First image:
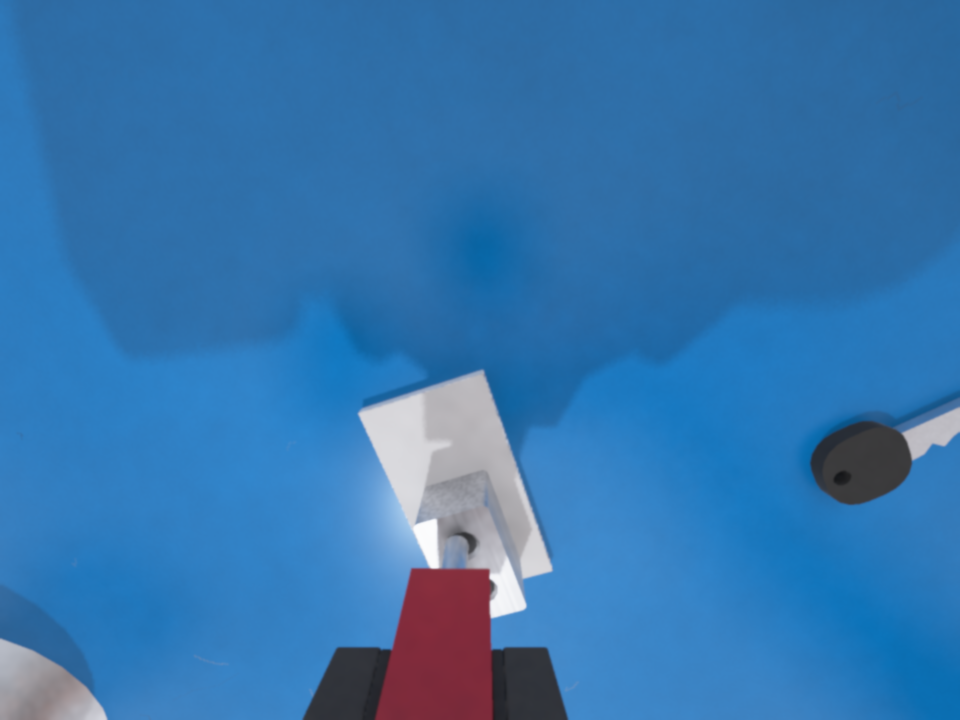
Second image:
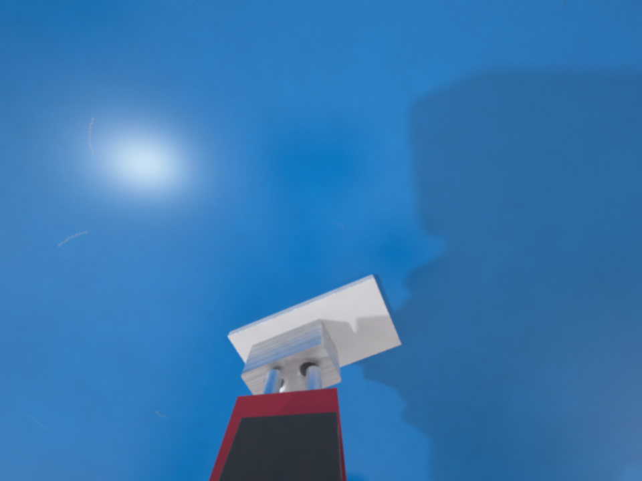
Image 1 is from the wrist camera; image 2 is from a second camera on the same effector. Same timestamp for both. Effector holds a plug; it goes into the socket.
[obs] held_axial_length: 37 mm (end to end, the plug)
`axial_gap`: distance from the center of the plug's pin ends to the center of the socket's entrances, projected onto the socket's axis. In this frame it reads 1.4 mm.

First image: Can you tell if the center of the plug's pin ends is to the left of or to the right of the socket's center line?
left
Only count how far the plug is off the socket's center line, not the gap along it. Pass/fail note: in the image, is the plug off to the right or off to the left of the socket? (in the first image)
Off to the left
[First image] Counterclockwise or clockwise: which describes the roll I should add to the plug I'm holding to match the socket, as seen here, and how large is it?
Counterclockwise, 18.8°.
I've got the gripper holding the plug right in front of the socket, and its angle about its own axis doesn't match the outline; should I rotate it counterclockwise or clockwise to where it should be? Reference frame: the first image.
Rotate it 18.8° counterclockwise.
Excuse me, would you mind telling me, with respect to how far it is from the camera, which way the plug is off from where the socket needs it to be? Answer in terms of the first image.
Too near the camera
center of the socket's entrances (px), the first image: (471, 568)
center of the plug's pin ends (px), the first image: (457, 569)
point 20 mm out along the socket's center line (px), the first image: (468, 673)
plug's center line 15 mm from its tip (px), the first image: (450, 643)
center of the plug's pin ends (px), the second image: (294, 373)
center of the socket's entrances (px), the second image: (291, 378)
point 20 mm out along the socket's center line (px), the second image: (283, 448)
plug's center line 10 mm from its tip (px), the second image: (291, 404)
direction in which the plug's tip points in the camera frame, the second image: [-0.03, -0.28, 0.96]
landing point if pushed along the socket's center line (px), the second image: (294, 370)
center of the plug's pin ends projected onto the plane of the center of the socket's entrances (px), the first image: (457, 563)
